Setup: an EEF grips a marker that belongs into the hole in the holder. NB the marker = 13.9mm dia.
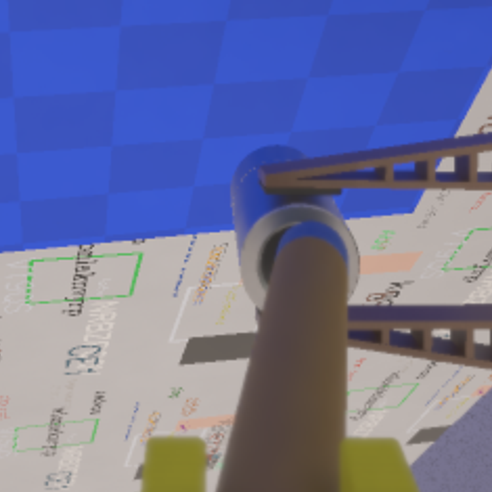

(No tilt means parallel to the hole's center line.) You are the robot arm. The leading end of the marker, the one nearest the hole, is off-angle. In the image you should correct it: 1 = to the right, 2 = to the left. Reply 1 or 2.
2

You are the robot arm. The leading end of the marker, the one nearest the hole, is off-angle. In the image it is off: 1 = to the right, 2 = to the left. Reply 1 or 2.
1

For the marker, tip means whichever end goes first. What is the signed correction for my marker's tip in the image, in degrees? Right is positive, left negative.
-8.7°

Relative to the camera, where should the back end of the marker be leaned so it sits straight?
Away from the camera

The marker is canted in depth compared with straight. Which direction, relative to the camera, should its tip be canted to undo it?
Toward the camera

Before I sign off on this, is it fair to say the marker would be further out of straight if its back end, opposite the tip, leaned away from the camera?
No

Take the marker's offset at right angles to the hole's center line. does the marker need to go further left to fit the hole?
yes

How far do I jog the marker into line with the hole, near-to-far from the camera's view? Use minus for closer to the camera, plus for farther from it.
+3.0 mm
